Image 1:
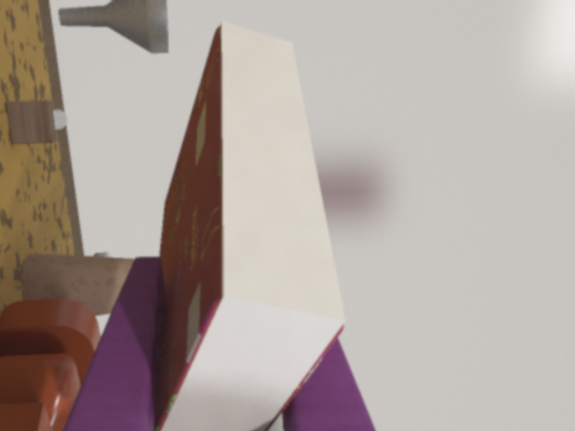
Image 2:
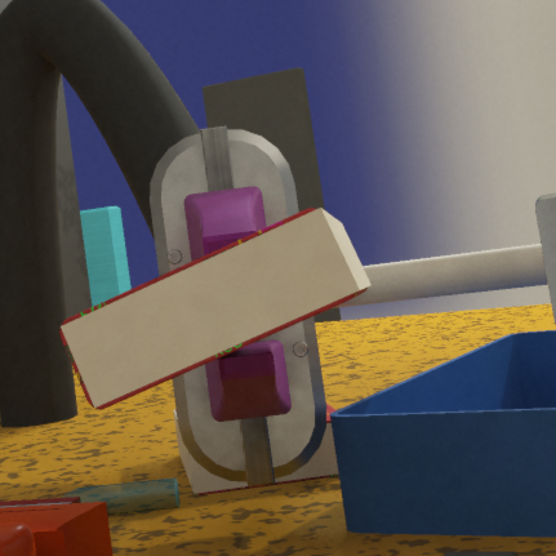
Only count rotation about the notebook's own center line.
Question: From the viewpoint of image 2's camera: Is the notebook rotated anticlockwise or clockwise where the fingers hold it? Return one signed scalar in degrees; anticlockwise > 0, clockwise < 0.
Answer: 17
